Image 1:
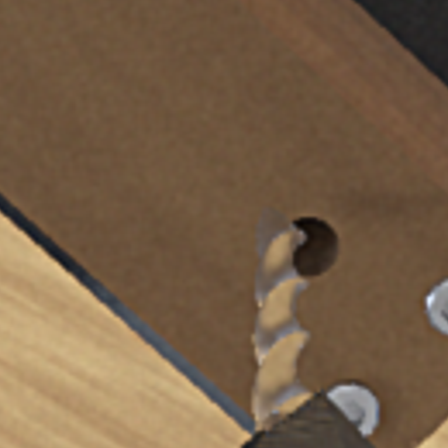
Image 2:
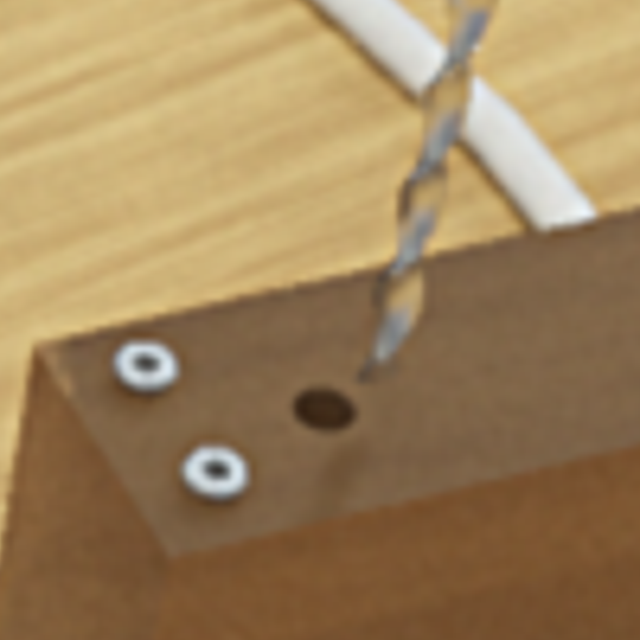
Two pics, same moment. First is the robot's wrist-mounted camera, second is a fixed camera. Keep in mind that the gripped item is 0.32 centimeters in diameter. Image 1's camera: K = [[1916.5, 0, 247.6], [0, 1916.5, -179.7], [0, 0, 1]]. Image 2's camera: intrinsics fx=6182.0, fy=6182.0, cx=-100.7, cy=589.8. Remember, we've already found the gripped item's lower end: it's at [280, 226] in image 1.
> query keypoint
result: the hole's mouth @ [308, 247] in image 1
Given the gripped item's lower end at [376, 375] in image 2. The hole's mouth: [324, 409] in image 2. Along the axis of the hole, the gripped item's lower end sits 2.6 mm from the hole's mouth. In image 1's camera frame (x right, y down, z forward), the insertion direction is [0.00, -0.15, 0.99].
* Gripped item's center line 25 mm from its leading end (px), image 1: [283, 388]
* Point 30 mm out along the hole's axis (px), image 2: [400, 48]
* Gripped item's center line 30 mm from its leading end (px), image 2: [468, 11]
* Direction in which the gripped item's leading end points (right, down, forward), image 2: [-0.13, 0.70, 0.70]
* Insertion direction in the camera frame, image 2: [-0.10, 0.71, 0.70]
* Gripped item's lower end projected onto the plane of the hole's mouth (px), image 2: [370, 404]
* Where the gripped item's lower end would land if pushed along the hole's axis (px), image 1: [279, 212]
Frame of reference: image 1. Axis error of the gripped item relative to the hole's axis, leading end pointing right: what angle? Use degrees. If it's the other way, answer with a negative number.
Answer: 0
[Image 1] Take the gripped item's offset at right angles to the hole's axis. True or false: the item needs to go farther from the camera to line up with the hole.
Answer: True
